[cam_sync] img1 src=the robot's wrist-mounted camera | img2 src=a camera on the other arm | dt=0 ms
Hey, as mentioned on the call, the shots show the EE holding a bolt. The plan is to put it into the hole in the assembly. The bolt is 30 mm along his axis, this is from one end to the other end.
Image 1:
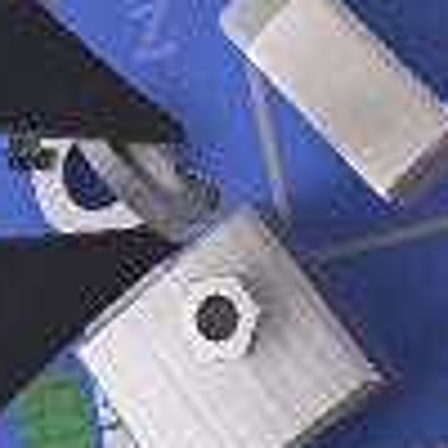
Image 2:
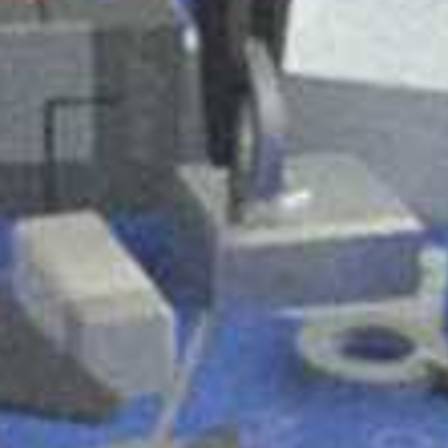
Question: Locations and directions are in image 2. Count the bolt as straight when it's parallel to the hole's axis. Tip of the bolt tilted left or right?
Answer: Left
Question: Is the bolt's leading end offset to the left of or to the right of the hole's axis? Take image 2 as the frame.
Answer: left
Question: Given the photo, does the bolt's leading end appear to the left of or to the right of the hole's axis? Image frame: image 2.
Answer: left
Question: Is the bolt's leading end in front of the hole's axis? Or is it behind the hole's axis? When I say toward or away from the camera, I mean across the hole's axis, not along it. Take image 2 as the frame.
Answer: in front
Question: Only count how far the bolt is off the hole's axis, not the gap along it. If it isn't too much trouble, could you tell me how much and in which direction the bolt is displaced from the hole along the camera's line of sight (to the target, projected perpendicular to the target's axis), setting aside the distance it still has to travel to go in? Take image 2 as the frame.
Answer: 16.2 mm toward the camera
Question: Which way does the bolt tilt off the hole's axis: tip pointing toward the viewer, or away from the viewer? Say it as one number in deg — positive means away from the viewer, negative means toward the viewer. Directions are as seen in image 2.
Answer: 15
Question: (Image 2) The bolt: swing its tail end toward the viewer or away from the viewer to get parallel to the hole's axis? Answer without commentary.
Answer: away
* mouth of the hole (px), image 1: (216, 318)
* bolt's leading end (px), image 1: (204, 204)
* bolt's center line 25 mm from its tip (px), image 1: (109, 146)
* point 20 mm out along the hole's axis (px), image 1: (156, 318)
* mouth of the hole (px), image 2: (269, 187)
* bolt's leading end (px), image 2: (242, 217)
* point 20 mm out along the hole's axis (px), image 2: (274, 71)
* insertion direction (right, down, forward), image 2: [-0.01, 0.83, 0.55]
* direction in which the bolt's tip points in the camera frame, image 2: [-0.03, 0.66, 0.75]
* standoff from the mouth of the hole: 1.0 mm
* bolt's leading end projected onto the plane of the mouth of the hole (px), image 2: (242, 223)
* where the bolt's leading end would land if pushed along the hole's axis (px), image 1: (207, 204)
